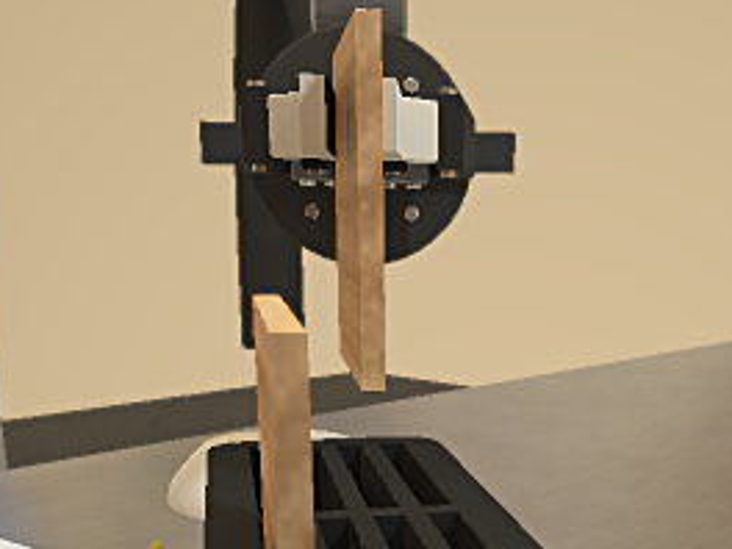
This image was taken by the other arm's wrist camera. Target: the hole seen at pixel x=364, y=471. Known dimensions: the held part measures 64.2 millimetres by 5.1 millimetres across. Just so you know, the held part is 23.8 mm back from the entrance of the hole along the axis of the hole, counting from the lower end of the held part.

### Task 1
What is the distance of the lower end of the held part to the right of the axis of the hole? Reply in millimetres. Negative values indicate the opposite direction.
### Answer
-0.5

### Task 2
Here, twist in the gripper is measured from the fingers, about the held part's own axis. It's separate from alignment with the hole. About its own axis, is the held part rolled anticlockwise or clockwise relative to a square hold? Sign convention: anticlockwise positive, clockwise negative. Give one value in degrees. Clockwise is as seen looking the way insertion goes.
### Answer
+7

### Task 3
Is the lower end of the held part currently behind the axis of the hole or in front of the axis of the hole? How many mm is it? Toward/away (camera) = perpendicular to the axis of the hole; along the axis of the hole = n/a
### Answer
Unclear from this view: probably between 6.0 mm behind and 18.0 mm behind. I'd look again from closer, or from another side.

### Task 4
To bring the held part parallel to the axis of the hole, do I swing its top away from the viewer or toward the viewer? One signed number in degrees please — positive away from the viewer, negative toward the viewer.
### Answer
0
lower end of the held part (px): (360, 370)
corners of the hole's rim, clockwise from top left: (335, 444), (360, 443), (400, 506), (368, 508)
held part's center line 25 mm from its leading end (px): (358, 265)
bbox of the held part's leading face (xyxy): [339, 353, 385, 392]
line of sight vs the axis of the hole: 76°
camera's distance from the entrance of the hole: 25.2 cm
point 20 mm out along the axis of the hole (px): (362, 391)
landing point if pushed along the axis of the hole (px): (361, 464)
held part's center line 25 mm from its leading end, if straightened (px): (358, 265)
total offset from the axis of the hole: 7.5 mm
